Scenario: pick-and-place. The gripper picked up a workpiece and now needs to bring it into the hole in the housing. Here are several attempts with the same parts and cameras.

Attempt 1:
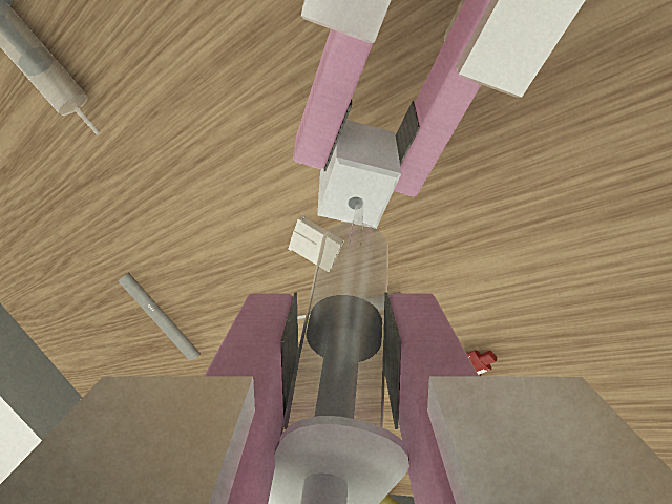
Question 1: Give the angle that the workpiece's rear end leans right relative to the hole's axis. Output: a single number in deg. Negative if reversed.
-5
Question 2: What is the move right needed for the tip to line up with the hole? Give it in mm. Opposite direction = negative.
-1
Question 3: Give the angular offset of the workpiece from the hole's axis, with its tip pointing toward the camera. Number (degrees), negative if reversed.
-5
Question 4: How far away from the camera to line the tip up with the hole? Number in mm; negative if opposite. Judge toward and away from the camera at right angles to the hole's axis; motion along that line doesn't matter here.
5
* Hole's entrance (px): [355, 203]
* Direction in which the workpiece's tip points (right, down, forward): [0.11, -0.62, 0.78]
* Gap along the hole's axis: 9 mm

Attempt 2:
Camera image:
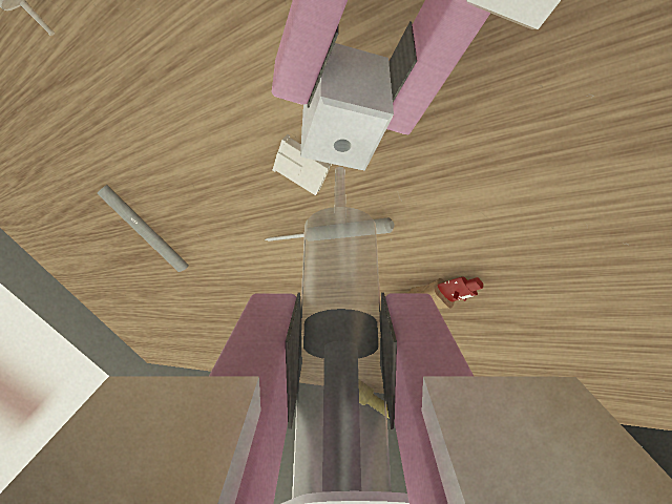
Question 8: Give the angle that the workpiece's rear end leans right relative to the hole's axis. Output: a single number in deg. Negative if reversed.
0
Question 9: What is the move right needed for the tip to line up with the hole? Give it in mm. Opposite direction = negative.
1
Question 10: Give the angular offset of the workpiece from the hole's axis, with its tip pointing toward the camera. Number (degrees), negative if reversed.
0
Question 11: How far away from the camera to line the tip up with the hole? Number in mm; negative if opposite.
0
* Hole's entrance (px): [342, 145]
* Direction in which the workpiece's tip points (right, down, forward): [0.00, -0.84, 0.54]
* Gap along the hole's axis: 11 mm

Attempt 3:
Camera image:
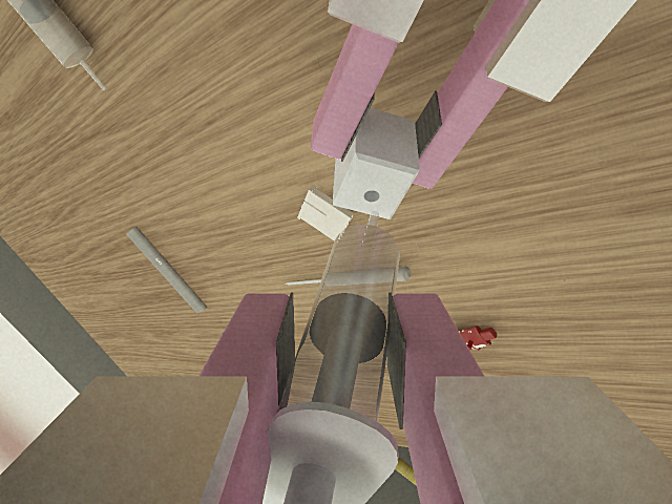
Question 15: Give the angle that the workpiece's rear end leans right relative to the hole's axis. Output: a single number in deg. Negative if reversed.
-7
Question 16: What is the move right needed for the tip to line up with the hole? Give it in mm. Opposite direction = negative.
-1
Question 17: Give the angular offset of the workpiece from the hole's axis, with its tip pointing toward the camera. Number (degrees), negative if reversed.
-15
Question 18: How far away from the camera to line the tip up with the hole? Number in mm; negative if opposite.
2
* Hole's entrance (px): [371, 196]
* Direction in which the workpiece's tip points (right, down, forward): [0.19, -0.58, 0.79]
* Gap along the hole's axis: 11 mm

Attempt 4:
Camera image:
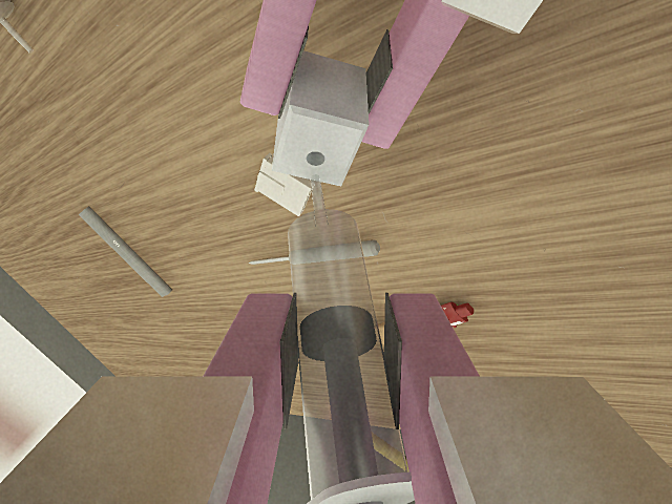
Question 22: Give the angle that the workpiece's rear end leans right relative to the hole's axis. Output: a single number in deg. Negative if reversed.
8
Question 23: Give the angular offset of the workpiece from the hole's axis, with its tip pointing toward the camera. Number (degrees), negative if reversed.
-1
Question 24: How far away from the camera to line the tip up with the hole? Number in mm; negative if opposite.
-8
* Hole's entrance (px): [315, 158]
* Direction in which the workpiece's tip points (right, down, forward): [-0.13, -0.80, 0.59]
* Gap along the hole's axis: 0 mm

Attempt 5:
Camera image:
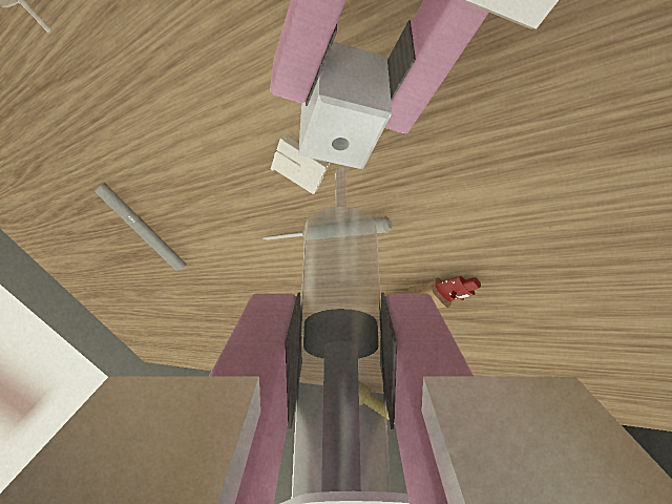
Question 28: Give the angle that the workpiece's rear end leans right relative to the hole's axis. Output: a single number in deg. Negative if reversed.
0
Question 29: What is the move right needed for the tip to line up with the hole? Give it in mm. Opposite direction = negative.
0
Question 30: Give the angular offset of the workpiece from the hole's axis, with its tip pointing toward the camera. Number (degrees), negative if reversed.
0
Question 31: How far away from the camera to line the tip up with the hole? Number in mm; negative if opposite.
0
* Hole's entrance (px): [340, 144]
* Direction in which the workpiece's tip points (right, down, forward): [0.00, -0.84, 0.54]
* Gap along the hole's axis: 11 mm

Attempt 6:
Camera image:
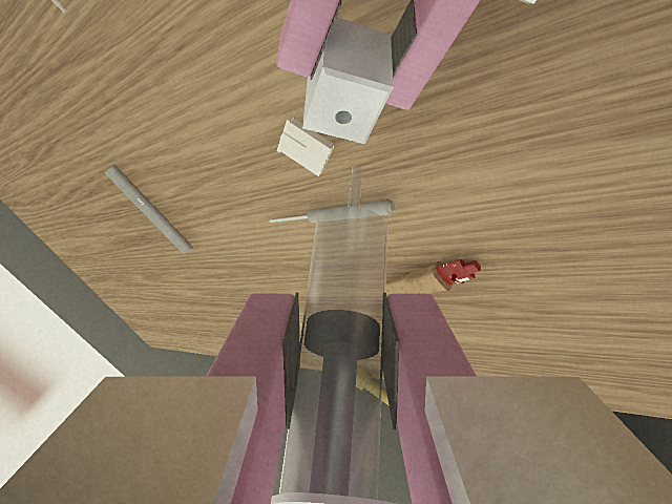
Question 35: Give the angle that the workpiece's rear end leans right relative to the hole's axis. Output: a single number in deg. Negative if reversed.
-3
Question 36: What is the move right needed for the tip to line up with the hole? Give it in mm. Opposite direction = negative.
-5
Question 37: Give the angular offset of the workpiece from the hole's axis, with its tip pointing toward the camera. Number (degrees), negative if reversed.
1
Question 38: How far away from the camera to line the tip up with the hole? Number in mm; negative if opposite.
0
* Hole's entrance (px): [343, 117]
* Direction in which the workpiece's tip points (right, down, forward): [0.09, -0.85, 0.52]
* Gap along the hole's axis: 23 mm

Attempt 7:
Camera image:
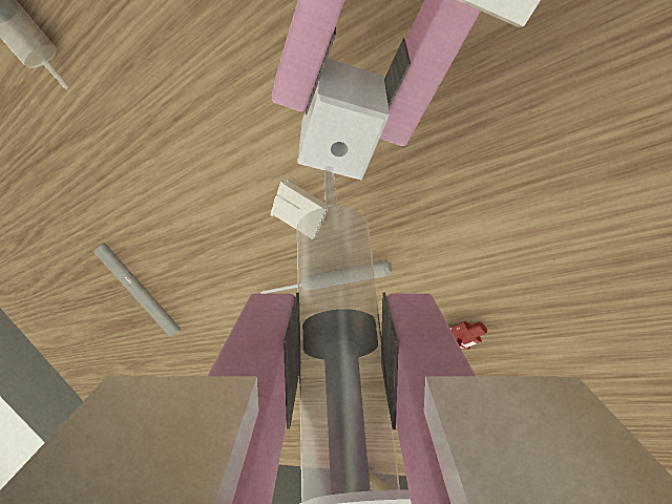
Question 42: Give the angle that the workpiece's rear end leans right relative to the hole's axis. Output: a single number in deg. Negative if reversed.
4
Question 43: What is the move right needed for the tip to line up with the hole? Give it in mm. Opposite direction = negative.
3
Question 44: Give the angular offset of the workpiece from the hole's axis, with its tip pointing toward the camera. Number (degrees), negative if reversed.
13
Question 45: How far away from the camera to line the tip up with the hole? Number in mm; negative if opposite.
0
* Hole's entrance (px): [339, 149]
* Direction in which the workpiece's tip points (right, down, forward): [-0.06, -0.84, 0.53]
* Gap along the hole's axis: 12 mm

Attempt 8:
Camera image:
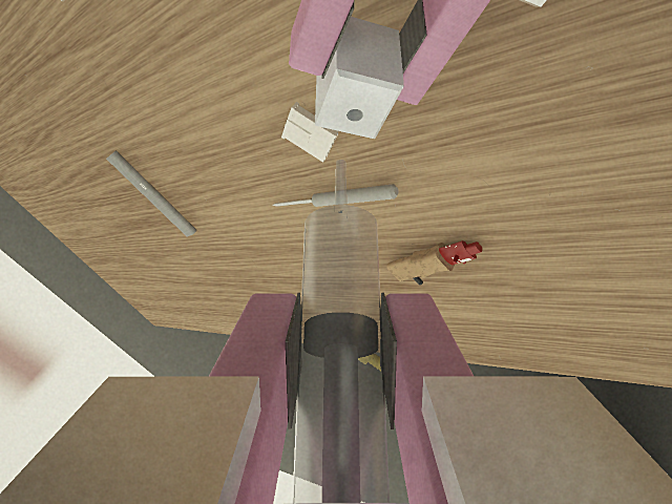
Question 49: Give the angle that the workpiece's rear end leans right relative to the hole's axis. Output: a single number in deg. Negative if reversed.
0
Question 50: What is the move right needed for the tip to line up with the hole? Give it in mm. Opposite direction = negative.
5
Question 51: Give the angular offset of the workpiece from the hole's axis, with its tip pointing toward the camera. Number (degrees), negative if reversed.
0
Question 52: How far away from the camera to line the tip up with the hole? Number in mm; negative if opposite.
8
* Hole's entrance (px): [354, 115]
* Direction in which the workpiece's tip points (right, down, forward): [0.00, -0.88, 0.48]
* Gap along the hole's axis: 28 mm
